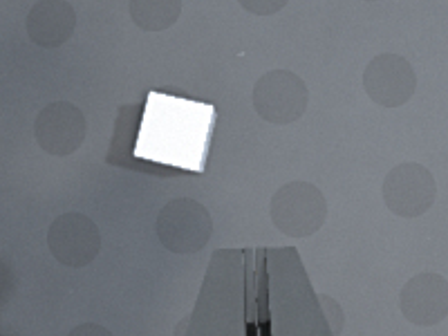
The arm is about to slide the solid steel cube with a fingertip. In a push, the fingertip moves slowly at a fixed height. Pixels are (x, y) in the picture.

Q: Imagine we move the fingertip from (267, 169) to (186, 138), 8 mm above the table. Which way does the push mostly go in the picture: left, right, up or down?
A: left

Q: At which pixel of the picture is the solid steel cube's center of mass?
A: (177, 134)

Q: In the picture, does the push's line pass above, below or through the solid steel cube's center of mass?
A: Through it

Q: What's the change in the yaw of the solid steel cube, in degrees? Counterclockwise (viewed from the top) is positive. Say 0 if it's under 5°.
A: 0
